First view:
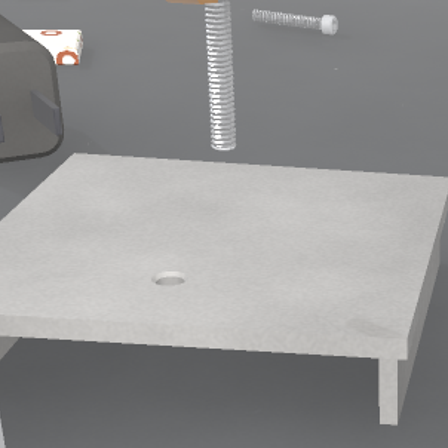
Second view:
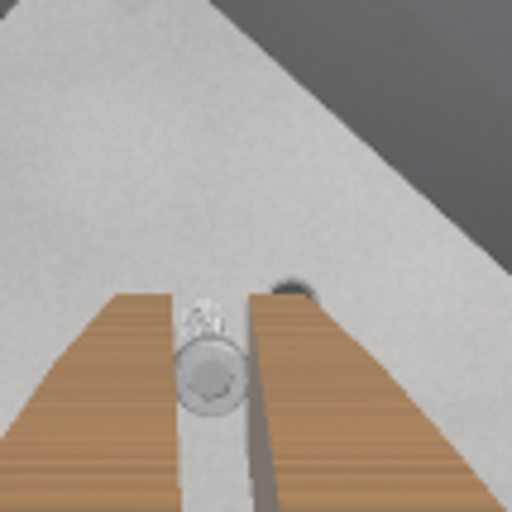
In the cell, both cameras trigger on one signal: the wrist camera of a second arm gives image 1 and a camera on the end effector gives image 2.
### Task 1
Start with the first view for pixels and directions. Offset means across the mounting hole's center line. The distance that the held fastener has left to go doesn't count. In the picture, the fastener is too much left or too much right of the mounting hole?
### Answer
Too much right

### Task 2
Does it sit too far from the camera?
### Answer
Yes.

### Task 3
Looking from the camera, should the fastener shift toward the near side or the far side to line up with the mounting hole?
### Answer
Near side

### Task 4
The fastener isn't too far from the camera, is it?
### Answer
Yes, it is.
